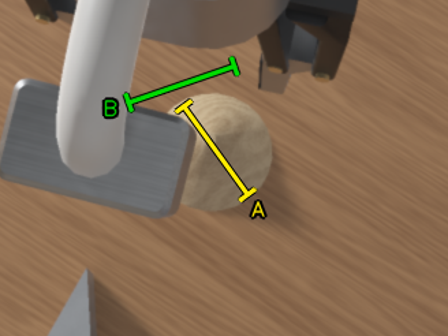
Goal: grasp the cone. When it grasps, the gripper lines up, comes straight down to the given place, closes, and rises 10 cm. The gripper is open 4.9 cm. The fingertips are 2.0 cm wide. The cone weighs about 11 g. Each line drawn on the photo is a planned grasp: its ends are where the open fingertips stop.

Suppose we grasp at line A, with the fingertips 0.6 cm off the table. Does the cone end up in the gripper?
No
